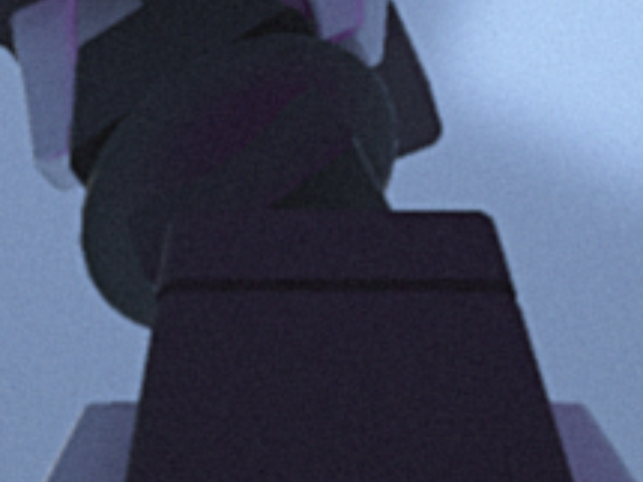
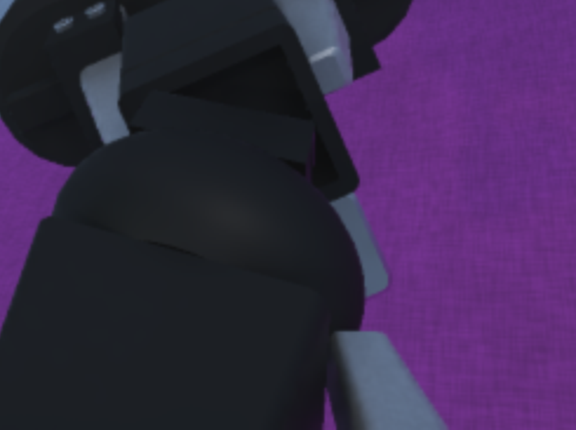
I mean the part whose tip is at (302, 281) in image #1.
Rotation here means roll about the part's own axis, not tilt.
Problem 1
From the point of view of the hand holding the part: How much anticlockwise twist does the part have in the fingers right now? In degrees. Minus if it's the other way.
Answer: +3
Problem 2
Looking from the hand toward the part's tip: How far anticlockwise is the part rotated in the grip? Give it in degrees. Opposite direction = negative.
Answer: +3
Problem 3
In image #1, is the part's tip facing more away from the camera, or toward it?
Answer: toward
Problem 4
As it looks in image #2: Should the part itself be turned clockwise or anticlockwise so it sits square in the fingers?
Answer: clockwise
